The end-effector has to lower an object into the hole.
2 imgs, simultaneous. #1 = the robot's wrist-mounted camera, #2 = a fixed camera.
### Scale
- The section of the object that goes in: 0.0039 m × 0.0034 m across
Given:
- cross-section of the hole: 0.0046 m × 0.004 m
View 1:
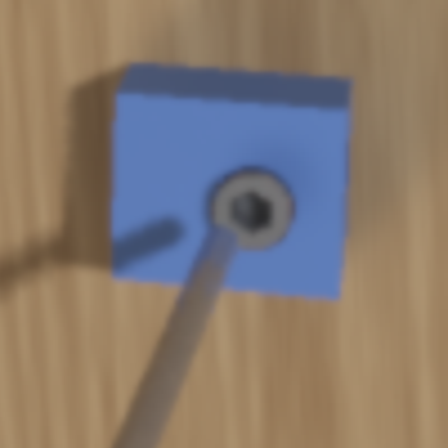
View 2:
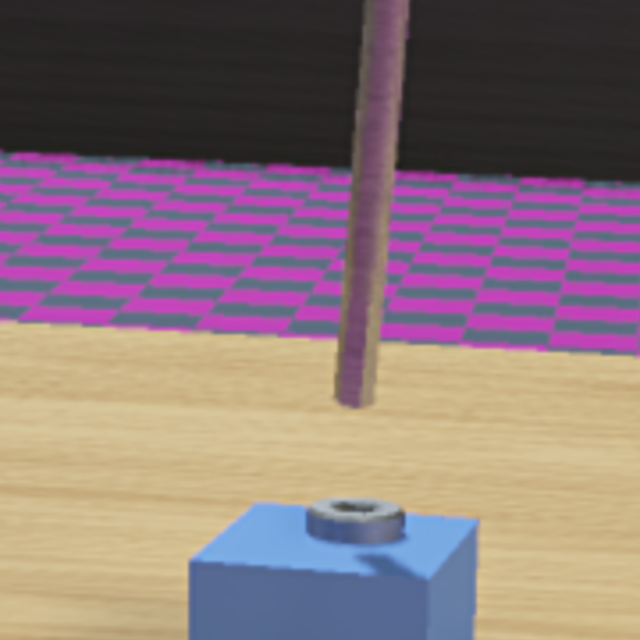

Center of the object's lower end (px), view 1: (222, 240)
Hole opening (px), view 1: (251, 212)
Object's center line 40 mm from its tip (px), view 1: (151, 406)
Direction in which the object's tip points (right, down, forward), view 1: [0.29, -0.21, 0.93]
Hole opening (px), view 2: (355, 506)
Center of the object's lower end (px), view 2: (353, 404)
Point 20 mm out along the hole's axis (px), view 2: (362, 294)
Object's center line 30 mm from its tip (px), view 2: (380, 79)
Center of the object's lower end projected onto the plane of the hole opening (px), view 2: (350, 511)
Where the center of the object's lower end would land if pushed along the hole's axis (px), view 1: (231, 210)
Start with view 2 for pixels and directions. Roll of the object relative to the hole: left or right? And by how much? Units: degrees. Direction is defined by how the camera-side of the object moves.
Hard to tell from this view: somewhere between 14° left and 17° right. I'd look again from closer, or from another side.
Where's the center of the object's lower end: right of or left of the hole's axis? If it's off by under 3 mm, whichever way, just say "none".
none
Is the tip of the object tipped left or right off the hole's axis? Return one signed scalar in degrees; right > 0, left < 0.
-3
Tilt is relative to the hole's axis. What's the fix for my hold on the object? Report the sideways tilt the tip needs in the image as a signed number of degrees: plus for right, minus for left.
3°
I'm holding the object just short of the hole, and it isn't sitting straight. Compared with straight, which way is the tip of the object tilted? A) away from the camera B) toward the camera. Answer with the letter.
A
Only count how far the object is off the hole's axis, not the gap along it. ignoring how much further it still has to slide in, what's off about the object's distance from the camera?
it's too close
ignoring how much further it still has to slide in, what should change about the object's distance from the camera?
make it farther
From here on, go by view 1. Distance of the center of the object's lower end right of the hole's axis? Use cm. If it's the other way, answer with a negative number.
-0.22
